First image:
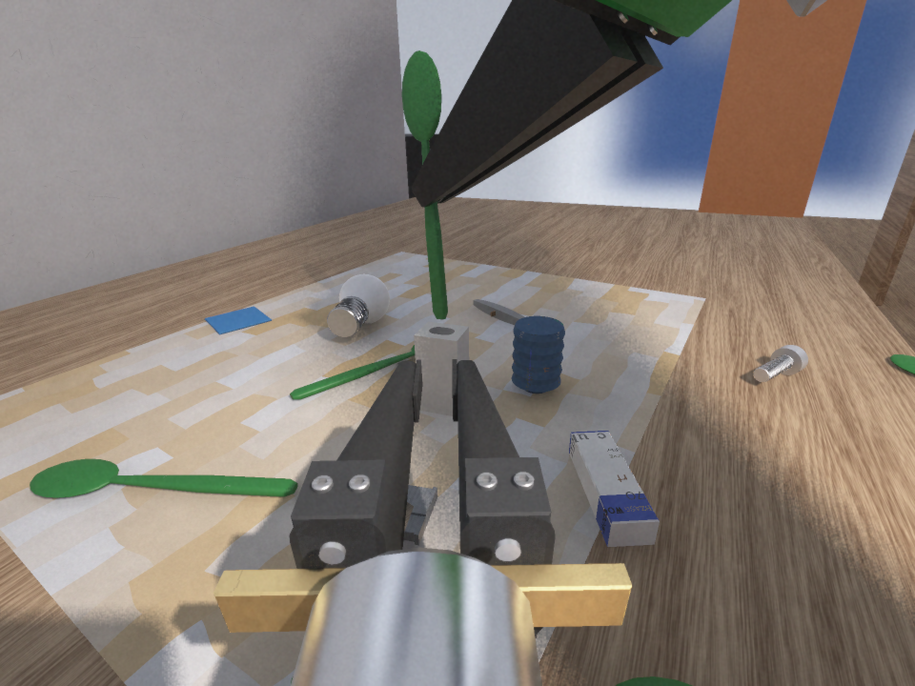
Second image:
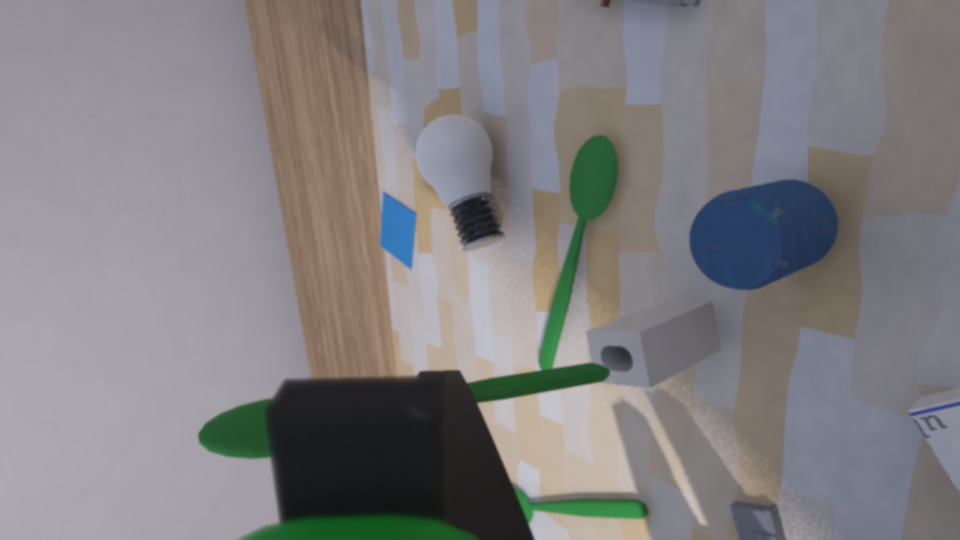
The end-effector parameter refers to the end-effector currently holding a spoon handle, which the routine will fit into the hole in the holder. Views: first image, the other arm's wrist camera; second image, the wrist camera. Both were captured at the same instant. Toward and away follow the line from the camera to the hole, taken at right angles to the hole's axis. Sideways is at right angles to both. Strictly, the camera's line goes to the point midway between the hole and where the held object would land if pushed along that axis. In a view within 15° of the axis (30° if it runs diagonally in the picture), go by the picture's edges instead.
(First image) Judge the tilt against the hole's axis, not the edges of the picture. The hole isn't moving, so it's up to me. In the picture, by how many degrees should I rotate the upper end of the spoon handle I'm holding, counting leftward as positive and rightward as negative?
-3°
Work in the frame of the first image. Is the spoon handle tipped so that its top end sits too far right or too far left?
left
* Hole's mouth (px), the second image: (616, 358)
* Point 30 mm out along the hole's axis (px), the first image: (439, 281)
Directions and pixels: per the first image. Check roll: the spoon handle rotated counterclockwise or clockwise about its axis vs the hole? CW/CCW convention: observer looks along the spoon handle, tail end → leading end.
Clockwise
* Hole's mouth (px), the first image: (441, 330)
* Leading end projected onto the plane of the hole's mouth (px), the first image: (441, 332)
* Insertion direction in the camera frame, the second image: [0.77, -0.19, 0.61]
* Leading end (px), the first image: (441, 318)
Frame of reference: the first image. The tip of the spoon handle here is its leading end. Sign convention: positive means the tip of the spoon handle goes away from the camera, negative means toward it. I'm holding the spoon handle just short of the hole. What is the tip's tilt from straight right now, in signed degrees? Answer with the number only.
-11
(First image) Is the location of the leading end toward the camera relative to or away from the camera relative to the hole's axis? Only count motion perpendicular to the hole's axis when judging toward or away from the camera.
Toward
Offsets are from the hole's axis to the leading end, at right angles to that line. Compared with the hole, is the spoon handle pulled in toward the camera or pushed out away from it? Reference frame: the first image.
Pulled in
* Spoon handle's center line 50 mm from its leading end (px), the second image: (490, 389)
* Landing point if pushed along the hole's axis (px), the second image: (618, 364)
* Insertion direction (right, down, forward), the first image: [0.02, 0.90, 0.43]
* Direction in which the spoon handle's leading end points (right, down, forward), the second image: [0.86, -0.03, 0.51]
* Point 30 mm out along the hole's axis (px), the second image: (562, 383)
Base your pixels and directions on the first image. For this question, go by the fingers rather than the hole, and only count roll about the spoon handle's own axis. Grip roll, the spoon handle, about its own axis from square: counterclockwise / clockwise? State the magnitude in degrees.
Clockwise, 3°
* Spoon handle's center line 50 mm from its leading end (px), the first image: (433, 228)
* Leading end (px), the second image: (604, 370)
